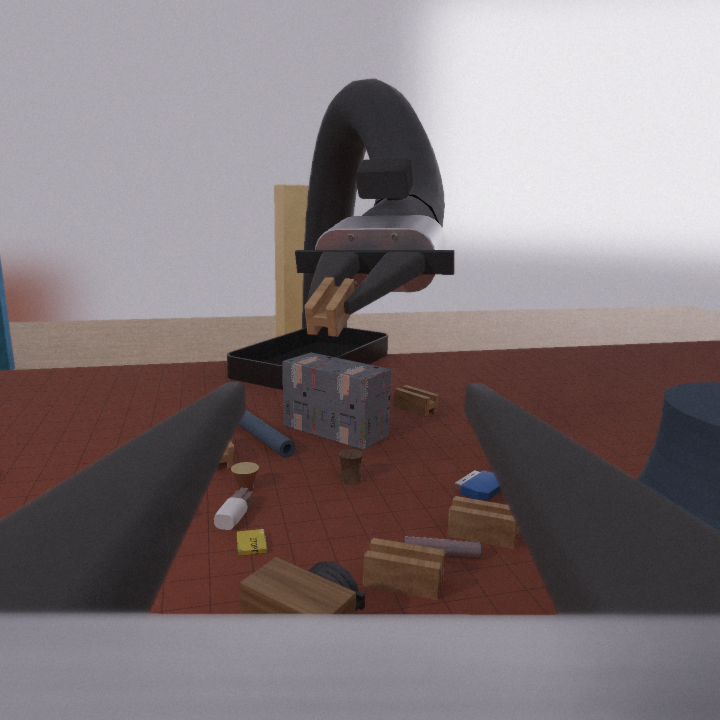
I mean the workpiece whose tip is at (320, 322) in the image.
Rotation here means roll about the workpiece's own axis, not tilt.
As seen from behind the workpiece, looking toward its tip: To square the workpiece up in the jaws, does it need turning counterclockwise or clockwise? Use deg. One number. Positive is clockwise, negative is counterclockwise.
3
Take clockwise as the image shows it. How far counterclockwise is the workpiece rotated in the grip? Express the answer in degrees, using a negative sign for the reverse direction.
-3
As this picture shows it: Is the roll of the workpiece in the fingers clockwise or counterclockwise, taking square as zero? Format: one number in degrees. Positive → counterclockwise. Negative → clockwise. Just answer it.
-3
